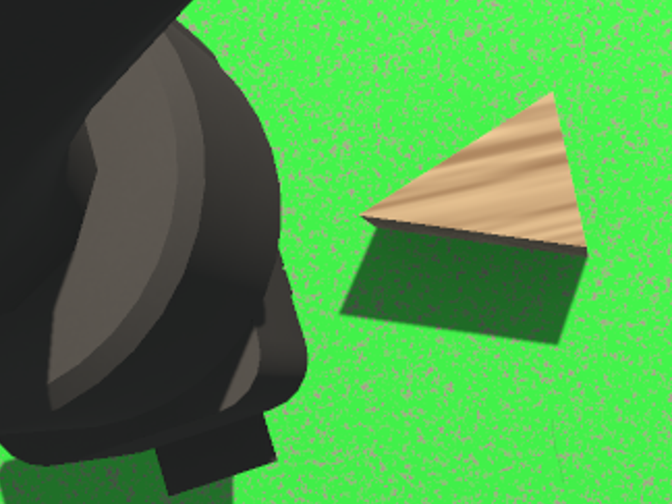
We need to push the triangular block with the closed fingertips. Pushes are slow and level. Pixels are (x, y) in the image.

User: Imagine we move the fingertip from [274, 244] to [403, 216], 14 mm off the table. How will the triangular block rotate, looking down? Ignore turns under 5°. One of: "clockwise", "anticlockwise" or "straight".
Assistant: straight
